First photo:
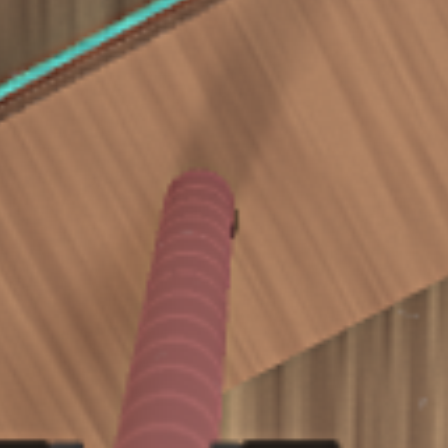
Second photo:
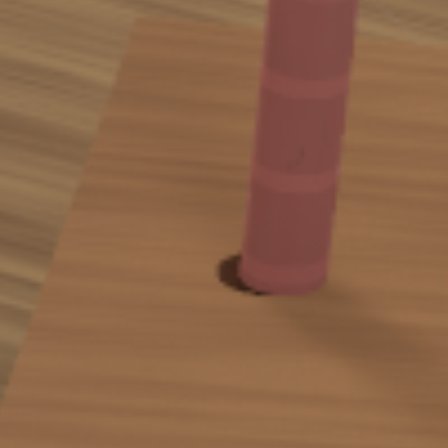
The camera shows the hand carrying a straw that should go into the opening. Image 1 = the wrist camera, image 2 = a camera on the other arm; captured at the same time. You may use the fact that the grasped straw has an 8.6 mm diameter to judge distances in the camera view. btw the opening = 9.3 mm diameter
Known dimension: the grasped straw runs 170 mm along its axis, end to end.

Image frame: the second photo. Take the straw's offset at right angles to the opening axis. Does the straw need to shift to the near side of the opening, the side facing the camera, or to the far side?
far

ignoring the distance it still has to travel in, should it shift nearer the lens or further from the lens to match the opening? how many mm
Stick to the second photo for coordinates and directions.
further from the lens, 1.2 mm

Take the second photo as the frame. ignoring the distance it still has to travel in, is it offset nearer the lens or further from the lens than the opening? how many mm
nearer the lens, 1.2 mm

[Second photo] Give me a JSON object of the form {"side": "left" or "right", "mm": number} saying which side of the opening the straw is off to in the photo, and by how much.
{"side": "right", "mm": 2.0}

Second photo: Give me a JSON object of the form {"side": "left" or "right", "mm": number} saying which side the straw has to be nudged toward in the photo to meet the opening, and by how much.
{"side": "left", "mm": 2.0}
